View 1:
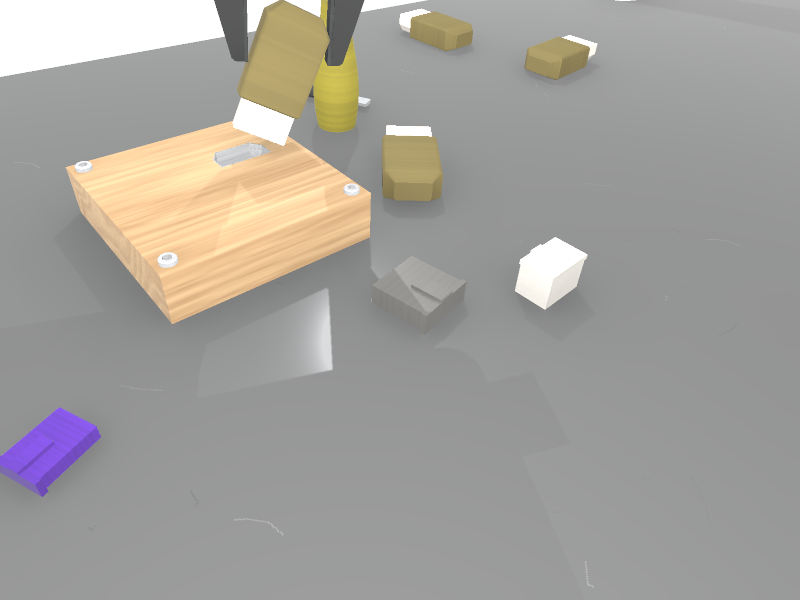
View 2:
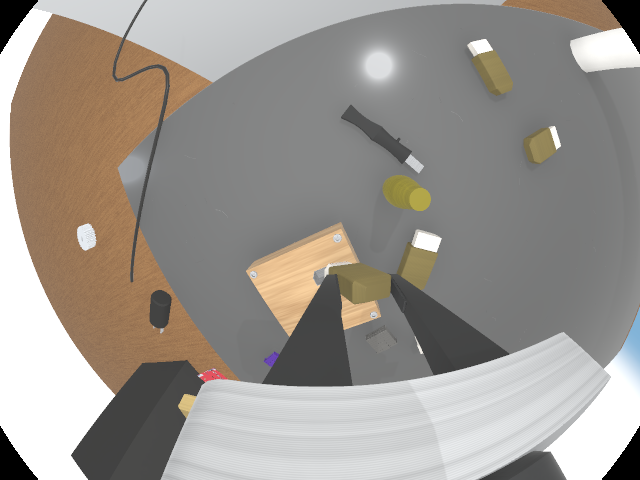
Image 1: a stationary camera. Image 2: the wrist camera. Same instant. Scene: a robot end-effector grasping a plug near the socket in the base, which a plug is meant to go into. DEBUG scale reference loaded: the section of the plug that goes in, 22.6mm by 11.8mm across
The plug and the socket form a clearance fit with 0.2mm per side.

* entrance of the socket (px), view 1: (239, 153)
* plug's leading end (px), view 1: (257, 133)
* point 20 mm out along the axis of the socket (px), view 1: (233, 109)
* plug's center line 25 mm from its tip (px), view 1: (277, 78)
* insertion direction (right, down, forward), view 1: [-0.05, 0.75, 0.66]
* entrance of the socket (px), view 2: (326, 274)
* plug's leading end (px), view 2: (337, 269)
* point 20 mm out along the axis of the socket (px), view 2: (325, 286)
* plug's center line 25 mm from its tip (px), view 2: (353, 278)
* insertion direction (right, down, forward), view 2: [0.08, -0.31, 0.95]
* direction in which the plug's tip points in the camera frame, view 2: [-0.36, -0.12, 0.93]
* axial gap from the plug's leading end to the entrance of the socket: 5.4 mm
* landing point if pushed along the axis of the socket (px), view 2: (338, 266)
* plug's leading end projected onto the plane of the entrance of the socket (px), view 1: (258, 144)

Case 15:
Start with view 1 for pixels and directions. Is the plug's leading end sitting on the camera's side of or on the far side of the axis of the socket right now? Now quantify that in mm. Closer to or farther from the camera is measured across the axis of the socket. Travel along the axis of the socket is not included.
far side, 7.1 mm

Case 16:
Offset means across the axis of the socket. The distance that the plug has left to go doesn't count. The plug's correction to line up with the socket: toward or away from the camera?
Toward

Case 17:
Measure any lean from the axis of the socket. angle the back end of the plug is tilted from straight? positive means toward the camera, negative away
-11.0°

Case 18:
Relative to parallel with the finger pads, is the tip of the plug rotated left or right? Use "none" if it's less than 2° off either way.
left

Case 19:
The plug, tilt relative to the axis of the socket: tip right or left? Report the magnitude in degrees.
left, 25.4°

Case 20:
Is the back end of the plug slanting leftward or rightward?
It slants rightward.

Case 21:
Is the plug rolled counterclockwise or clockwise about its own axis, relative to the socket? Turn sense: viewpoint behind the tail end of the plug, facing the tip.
clockwise
